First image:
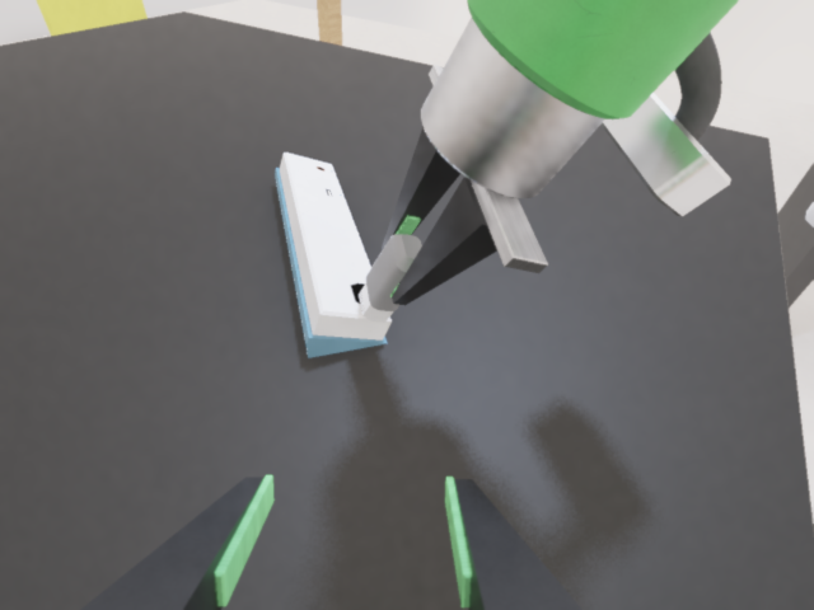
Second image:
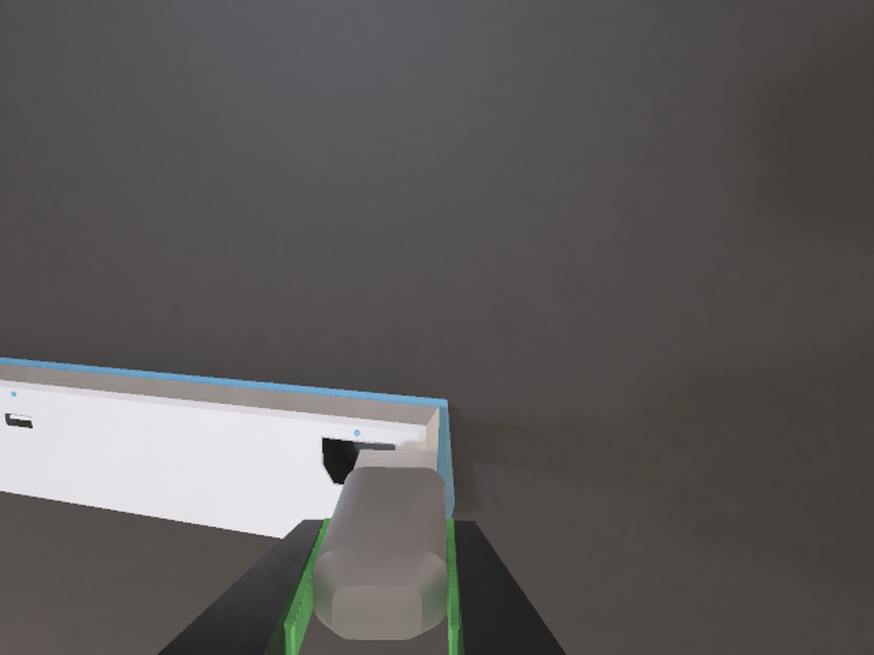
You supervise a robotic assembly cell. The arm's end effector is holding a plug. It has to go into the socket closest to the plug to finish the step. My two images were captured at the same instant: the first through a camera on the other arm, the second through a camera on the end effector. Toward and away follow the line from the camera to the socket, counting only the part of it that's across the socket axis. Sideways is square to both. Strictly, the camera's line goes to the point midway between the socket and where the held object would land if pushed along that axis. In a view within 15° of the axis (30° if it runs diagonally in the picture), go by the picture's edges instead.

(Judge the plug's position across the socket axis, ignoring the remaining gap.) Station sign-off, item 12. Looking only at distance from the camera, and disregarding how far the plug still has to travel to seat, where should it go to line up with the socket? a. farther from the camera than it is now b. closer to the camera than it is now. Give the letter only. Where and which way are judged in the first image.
a
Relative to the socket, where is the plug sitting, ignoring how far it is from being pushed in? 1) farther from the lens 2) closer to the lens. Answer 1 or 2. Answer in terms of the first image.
2
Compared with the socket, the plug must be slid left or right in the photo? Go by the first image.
Left
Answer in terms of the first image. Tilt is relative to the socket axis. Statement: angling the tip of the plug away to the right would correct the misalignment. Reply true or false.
true
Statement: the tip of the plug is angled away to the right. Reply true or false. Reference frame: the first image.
false
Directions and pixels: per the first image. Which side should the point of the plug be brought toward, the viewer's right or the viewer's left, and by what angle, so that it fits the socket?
The viewer's right, 7°
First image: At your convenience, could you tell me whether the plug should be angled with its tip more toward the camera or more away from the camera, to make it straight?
Toward
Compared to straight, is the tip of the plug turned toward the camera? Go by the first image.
No
